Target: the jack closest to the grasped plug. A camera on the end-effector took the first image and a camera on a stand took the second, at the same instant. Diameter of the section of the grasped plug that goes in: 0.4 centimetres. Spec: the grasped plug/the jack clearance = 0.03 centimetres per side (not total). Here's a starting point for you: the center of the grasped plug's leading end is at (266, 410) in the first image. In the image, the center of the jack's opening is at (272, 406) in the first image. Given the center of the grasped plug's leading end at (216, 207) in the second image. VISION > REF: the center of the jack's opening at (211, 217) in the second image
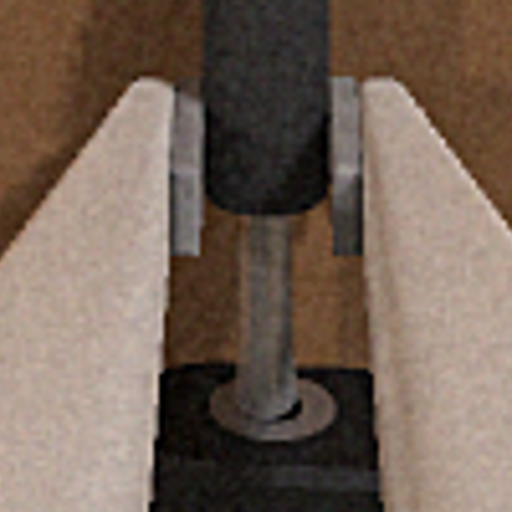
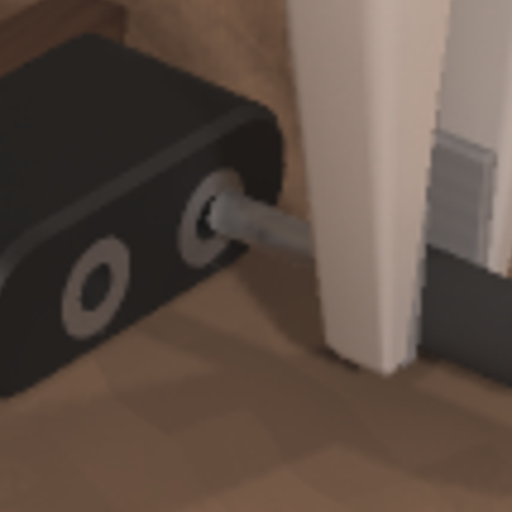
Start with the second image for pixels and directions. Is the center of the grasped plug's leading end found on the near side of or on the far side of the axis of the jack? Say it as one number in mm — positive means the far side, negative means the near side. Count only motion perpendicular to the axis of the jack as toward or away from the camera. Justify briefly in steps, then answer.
The second image: tip at (216, 207), jack at (211, 217)
The first image: tip at (266, 410), jack at (272, 406)
Let g be the gap along the axis, d the offset away from the second image's camera, and s the offset downward in the second image
s ≈ -1.0 mm
In the second image it looks 0.1 mm out along the axis: 0.86 g + 0.51 d = 0.1
In the first image it looks -0.4 mm across the axis (right is positive): -0.81 d + 0.59 s = -0.4
Solving: g = 0.3 mm, d = -0.2 mm
Answer: -0.2
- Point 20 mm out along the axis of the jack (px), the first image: (283, 164)
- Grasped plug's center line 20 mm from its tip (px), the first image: (266, 165)
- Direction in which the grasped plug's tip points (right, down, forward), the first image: [0.00, 0.93, 0.36]
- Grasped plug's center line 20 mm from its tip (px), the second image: (396, 284)
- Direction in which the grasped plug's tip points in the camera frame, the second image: [-0.82, -0.40, 0.41]
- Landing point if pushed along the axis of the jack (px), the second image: (214, 206)
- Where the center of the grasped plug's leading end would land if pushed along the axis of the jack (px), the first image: (266, 413)
